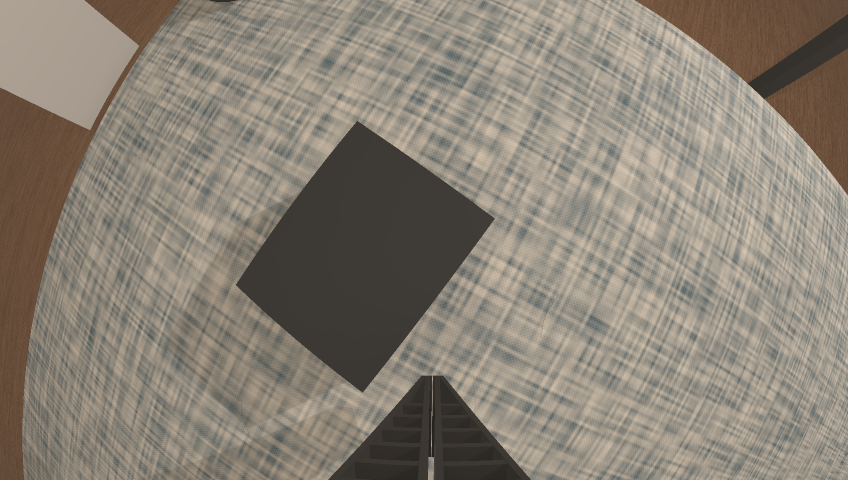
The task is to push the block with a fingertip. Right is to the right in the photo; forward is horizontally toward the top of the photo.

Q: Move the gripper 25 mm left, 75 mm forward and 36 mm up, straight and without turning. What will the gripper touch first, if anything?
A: The block
